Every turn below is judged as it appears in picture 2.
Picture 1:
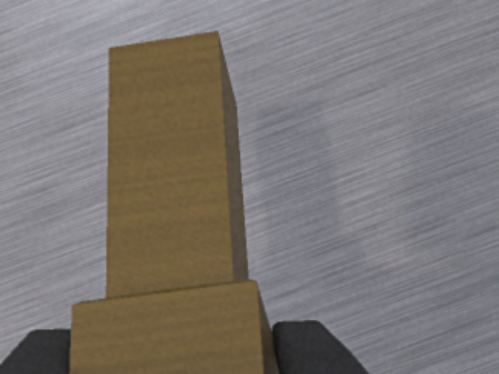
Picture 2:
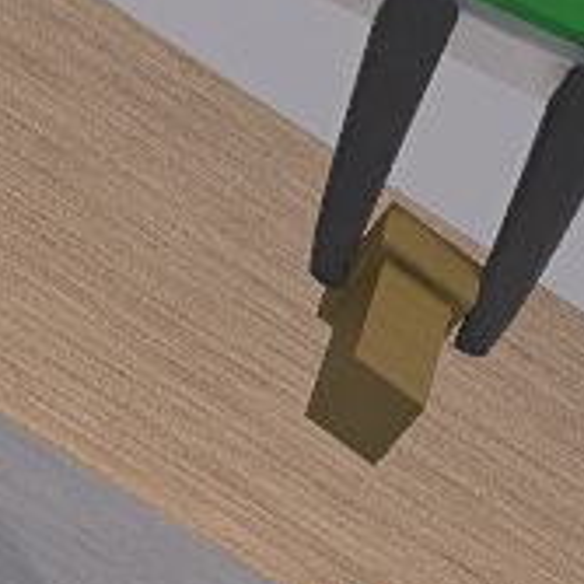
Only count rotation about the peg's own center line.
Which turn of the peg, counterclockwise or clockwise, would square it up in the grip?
Counterclockwise
